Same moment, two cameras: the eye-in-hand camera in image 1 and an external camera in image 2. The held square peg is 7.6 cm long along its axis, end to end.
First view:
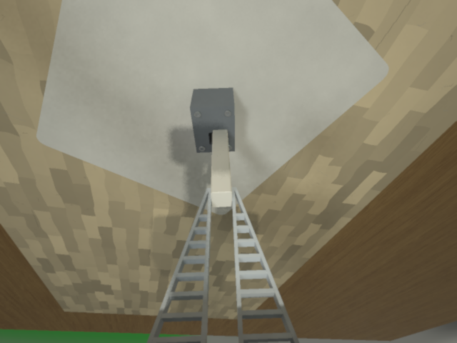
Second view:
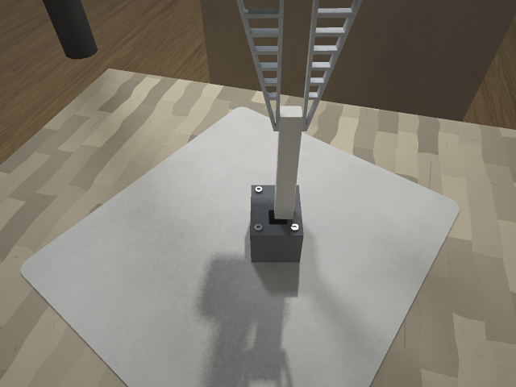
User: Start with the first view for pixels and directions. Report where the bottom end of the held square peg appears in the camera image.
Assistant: (220, 136)

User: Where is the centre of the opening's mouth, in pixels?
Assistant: (216, 138)

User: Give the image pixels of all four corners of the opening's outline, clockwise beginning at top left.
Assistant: (208, 132), (223, 132), (223, 144), (209, 144)

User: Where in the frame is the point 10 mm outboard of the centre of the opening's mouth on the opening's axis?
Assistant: (216, 145)

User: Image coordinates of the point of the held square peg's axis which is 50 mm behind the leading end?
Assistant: (221, 172)

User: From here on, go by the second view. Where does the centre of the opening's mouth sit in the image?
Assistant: (278, 217)

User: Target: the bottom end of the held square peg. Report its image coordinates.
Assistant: (283, 212)

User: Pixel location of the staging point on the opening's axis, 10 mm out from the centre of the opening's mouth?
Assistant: (278, 207)

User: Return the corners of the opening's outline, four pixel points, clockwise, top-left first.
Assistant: (268, 209), (286, 209), (287, 224), (268, 224)

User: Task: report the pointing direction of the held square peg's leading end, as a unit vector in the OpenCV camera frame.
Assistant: [-0.01, 0.75, 0.67]

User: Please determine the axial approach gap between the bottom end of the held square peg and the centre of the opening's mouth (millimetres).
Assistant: 0.9 mm

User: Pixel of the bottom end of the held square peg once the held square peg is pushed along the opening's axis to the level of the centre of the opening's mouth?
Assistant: (283, 213)

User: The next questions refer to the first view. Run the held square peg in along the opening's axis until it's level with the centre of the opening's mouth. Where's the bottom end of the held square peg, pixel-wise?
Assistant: (220, 135)

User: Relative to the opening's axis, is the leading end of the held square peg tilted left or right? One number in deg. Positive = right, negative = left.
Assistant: -1

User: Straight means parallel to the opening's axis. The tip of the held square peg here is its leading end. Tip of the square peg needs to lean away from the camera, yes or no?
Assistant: No

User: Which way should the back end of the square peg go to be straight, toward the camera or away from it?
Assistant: Away from the camera, by 6°.

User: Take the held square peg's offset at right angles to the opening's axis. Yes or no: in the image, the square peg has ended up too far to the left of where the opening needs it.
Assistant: No

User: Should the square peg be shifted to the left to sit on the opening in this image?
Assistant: Yes

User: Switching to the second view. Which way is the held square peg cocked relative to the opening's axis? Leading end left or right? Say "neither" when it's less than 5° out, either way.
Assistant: neither

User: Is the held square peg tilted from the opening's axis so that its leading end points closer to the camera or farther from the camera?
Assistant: closer

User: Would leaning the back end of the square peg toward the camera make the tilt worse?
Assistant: No
